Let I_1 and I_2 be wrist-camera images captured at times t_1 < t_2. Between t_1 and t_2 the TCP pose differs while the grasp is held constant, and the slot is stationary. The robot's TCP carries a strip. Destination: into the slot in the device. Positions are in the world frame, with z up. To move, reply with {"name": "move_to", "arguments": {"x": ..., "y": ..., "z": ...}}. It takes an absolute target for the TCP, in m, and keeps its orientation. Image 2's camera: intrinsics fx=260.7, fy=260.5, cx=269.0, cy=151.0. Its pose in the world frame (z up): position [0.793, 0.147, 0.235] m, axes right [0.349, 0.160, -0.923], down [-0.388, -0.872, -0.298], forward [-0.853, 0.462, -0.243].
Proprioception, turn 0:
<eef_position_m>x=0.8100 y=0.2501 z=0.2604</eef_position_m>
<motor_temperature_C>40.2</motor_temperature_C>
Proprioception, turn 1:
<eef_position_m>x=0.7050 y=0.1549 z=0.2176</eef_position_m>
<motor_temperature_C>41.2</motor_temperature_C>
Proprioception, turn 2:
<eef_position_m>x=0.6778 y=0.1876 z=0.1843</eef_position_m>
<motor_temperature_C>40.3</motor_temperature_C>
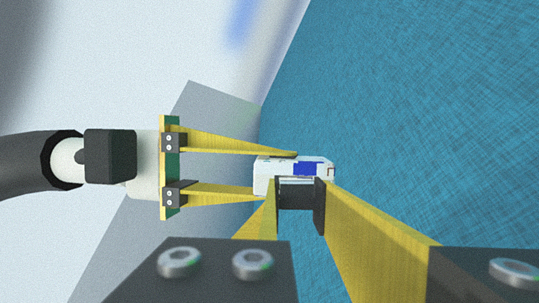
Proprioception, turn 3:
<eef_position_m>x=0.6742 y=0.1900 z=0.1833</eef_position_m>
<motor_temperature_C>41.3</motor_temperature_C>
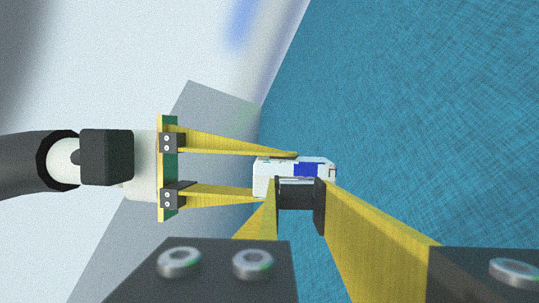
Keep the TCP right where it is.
{"name": "move_to", "arguments": {"x": 0.6742, "y": 0.1900, "z": 0.1833}}
